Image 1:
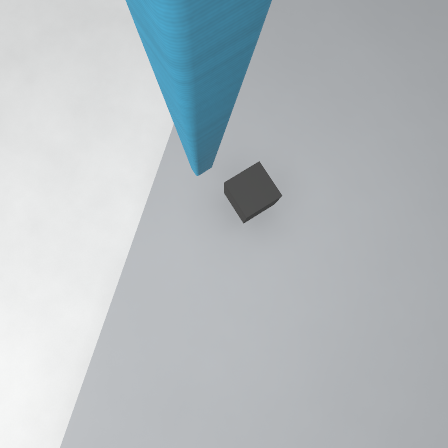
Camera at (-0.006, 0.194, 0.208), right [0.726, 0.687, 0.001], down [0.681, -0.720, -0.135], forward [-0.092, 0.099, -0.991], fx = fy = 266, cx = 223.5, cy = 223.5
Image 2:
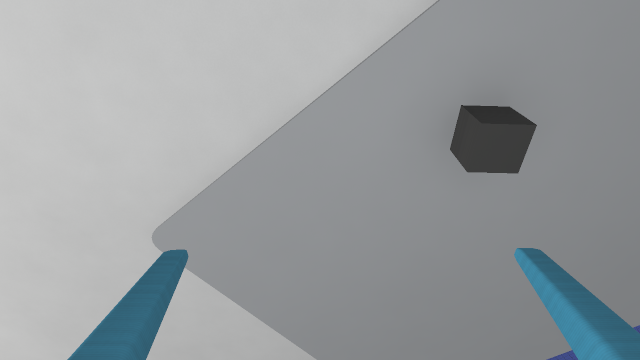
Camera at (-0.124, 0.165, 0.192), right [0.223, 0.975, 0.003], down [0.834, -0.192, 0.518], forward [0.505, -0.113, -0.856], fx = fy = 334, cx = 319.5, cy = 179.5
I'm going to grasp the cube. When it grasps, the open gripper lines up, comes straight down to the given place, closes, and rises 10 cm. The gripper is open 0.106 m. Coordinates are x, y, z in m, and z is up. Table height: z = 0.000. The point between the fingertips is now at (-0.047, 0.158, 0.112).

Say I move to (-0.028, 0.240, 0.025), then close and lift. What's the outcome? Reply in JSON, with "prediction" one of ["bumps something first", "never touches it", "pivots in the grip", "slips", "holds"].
{"prediction": "holds"}

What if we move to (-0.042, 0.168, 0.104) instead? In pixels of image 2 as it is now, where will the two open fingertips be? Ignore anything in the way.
(227, 245) and (531, 243)

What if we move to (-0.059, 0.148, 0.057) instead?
(196, 151) and (431, 150)
